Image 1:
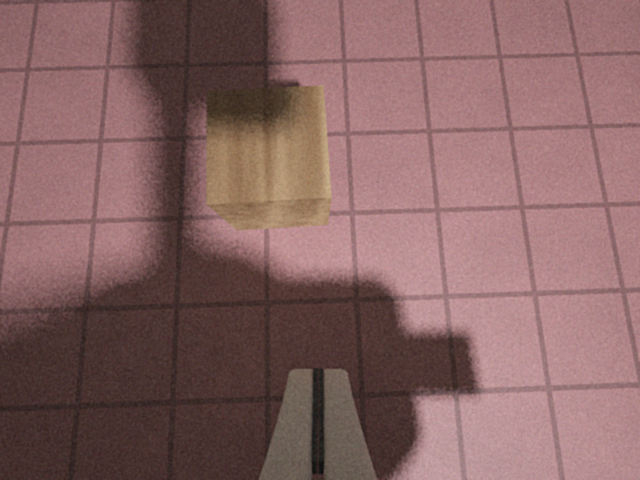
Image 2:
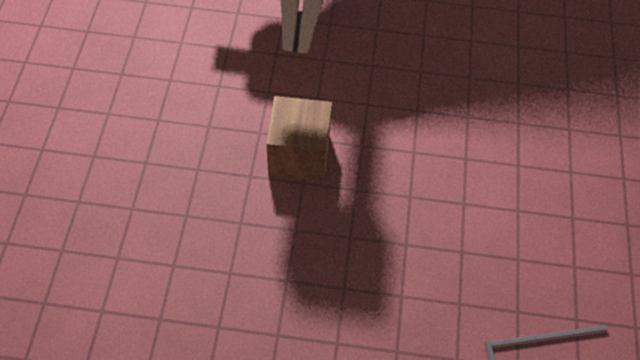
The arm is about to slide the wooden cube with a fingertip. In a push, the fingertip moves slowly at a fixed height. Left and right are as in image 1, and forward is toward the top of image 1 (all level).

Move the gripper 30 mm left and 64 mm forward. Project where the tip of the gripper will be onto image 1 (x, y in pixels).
[223, 160]

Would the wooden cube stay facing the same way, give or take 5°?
No

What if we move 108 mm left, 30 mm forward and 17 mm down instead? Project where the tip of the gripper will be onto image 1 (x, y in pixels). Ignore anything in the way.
[3, 271]

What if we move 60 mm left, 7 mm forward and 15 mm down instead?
[135, 340]
